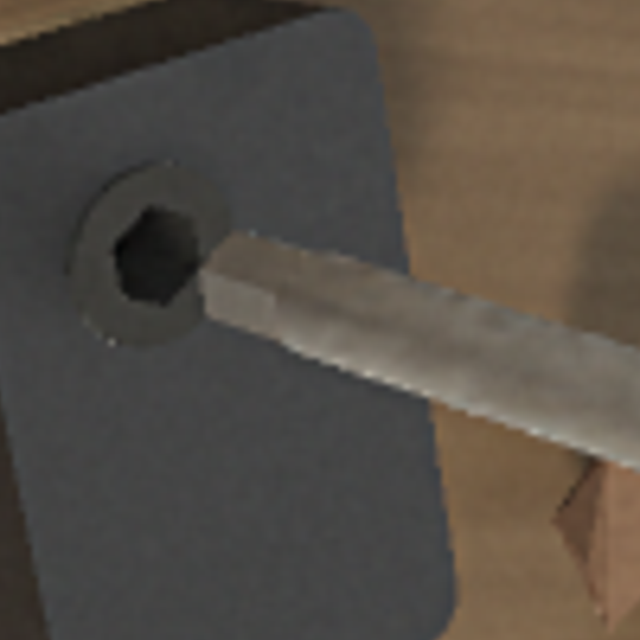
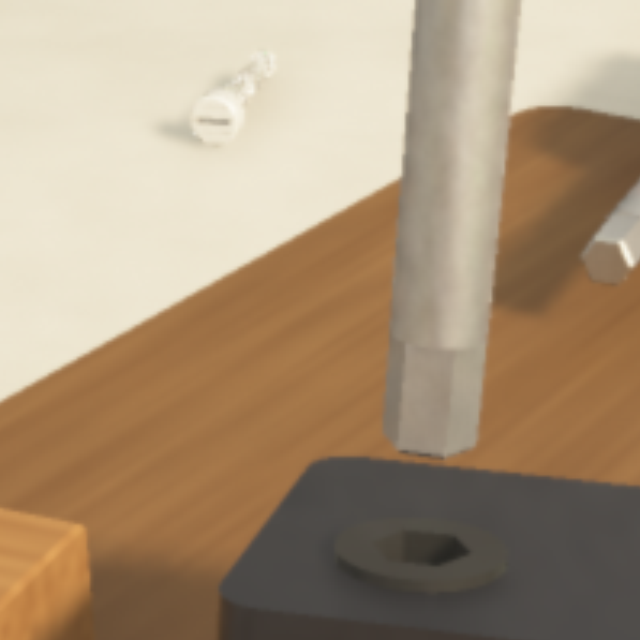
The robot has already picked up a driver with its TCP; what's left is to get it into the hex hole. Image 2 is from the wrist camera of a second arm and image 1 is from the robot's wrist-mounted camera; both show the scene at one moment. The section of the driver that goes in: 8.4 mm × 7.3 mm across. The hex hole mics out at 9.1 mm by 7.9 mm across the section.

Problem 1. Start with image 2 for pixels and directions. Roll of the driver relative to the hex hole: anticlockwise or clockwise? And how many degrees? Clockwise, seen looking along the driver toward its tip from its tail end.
0°

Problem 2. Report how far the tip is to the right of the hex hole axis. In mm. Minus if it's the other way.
+0.2

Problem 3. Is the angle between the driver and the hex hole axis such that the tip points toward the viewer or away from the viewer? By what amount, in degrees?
3° away

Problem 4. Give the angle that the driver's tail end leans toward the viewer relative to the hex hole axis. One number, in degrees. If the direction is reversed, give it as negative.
+3

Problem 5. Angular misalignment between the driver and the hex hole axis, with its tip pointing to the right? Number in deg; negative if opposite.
-2

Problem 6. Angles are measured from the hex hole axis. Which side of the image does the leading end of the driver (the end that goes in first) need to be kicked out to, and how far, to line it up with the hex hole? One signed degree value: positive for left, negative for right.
-2°
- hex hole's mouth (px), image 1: (157, 256)
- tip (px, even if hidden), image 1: (237, 276)
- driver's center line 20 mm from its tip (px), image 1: (402, 331)
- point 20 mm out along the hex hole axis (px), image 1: (322, 296)
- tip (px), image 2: (428, 444)
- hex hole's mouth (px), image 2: (421, 547)
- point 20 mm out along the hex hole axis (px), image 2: (433, 328)
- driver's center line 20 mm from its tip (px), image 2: (448, 217)
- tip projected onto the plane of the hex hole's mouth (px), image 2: (422, 547)
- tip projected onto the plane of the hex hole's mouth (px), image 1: (159, 257)
